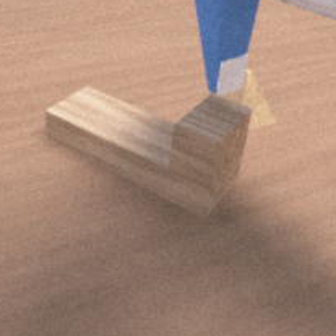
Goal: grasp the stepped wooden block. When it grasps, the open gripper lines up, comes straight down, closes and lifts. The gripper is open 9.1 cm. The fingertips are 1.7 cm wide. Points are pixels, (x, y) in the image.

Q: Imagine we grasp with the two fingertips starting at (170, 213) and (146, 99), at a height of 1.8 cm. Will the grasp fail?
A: Yes.
